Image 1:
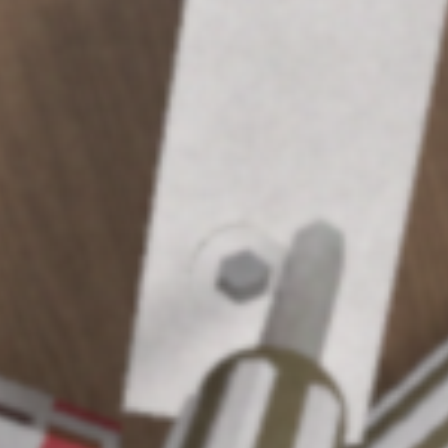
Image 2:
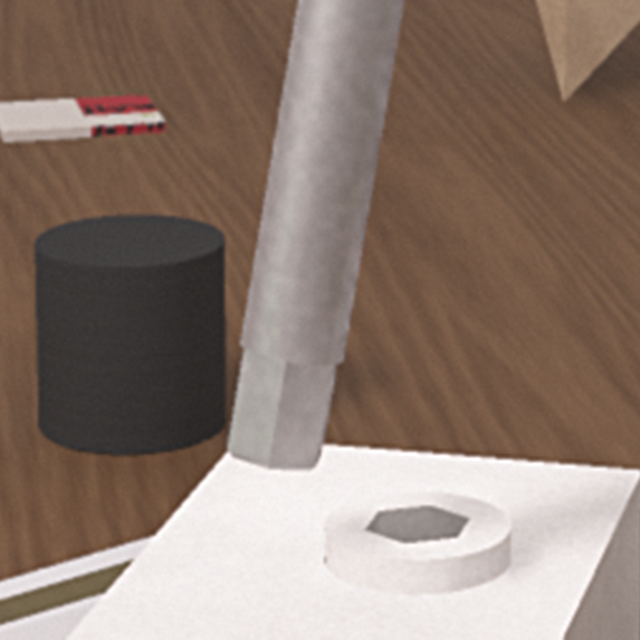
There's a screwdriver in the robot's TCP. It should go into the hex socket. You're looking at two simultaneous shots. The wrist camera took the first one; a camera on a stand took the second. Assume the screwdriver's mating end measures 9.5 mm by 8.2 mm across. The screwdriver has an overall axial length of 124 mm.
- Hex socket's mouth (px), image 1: [243, 277]
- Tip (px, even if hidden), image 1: [320, 243]
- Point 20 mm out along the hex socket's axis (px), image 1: [245, 309]
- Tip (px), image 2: [273, 459]
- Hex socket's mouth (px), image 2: [417, 524]
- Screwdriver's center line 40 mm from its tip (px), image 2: [347, 25]
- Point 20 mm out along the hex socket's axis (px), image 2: [417, 317]
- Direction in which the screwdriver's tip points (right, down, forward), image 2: [-0.17, 0.98, 0.06]
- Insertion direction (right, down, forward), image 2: [0.00, 0.98, 0.17]
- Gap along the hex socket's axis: 0.9 cm
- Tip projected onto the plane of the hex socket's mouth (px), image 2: [274, 553]
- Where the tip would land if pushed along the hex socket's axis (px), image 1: [317, 231]
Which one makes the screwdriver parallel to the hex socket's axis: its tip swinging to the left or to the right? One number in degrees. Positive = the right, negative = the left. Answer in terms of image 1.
-9
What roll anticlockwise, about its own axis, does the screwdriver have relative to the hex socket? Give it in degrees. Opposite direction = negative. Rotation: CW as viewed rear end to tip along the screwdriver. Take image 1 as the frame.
9
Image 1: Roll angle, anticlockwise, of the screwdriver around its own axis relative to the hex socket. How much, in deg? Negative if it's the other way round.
9
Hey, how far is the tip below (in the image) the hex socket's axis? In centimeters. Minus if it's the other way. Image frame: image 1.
-0.8
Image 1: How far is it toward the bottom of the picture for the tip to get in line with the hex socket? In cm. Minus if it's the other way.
0.8
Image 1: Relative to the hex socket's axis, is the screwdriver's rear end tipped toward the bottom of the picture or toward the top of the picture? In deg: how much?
Down, 7°
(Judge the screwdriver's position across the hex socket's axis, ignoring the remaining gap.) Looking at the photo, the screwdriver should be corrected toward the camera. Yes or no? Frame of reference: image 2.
No
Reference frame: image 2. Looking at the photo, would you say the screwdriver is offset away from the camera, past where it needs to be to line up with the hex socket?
No
